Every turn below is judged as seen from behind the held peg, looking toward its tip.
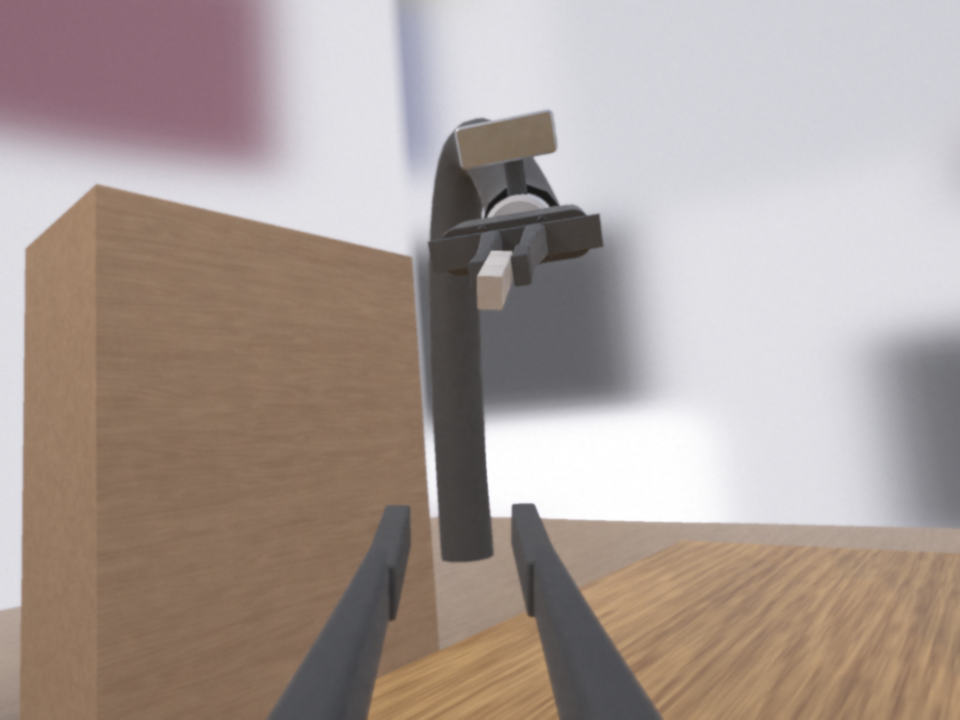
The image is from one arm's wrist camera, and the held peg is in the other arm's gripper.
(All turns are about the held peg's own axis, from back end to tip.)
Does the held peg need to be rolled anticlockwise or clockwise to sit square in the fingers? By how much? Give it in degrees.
Clockwise, 9.1 degrees
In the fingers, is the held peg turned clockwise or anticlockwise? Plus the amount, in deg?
Anticlockwise, 9.1 degrees
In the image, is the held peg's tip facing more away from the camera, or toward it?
Toward
